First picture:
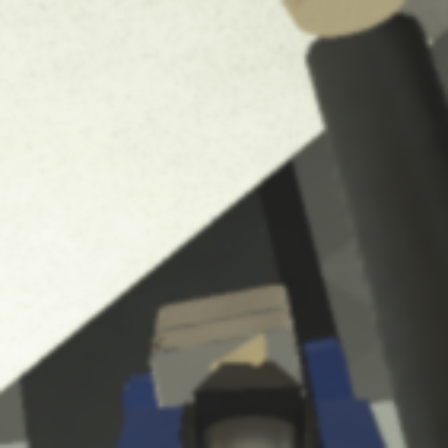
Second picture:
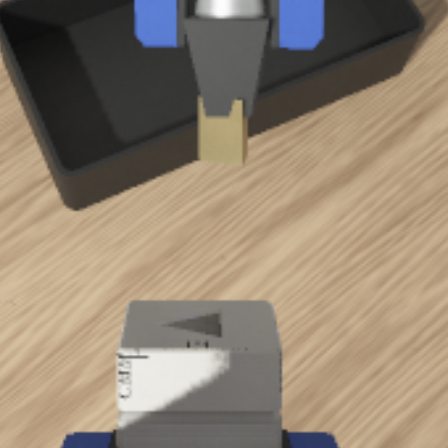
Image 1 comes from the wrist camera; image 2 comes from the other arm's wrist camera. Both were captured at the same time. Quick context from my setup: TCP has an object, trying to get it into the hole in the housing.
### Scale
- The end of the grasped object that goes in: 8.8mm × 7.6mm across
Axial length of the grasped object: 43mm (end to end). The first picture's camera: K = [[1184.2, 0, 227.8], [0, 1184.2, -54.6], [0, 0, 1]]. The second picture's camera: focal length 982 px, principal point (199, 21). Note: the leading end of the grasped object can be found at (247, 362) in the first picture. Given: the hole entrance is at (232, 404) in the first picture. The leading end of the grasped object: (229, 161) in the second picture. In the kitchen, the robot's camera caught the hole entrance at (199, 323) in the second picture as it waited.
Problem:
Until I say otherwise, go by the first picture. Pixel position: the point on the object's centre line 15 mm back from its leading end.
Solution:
(249, 406)

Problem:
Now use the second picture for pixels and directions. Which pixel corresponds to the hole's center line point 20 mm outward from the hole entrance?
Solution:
(199, 191)

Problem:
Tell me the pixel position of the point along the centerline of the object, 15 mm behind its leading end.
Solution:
(230, 70)

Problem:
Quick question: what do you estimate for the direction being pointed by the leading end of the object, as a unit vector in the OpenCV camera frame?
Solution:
[0.00, 1.00, 0.05]

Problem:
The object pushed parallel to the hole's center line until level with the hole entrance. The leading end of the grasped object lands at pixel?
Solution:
(229, 291)

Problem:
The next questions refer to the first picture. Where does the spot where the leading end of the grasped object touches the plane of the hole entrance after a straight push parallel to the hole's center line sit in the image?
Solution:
(245, 311)

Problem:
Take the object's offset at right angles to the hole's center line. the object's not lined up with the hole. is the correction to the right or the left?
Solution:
to the left

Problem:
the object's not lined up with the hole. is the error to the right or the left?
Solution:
to the right

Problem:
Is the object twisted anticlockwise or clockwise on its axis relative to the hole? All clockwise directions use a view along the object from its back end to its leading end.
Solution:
Clockwise

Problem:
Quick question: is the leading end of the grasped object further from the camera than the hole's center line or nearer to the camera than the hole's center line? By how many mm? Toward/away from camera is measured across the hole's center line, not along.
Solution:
15 mm nearer

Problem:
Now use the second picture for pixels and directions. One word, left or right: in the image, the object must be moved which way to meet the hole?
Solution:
left

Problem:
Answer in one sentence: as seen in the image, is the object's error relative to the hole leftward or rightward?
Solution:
Its error is rightward.
